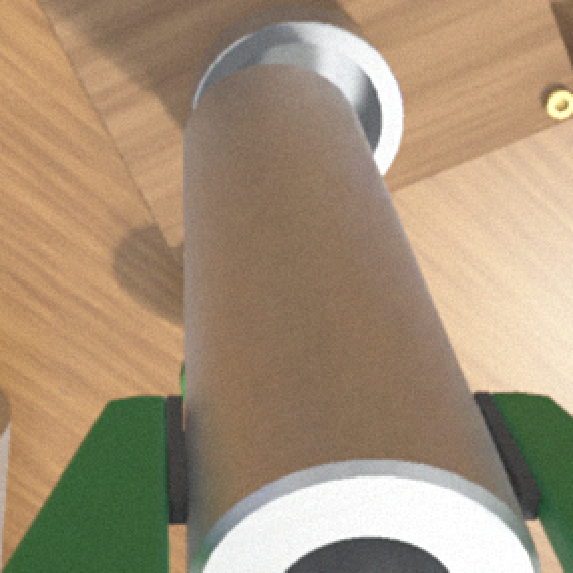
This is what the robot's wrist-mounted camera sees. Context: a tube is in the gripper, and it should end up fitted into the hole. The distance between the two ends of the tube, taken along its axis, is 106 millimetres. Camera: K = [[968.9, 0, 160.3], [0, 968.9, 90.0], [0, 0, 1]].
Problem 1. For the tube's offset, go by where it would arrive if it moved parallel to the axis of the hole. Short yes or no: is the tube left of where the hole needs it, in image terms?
Yes
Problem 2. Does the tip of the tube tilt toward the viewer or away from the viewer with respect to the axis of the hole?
Toward
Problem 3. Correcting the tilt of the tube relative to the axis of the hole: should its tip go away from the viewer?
Yes
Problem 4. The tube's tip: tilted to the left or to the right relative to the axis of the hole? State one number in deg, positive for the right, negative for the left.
1
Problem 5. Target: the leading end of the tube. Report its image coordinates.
(271,147)
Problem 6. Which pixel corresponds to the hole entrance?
(297,124)
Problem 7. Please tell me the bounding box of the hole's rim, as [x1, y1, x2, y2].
[212, 43, 383, 202]
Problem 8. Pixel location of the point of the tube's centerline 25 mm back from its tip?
(284,208)
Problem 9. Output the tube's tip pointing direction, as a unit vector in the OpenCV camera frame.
[0.02, -0.39, 0.92]
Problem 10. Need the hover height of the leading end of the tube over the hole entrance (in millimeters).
12.3
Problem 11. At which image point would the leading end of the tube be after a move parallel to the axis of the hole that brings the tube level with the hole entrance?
(266,125)
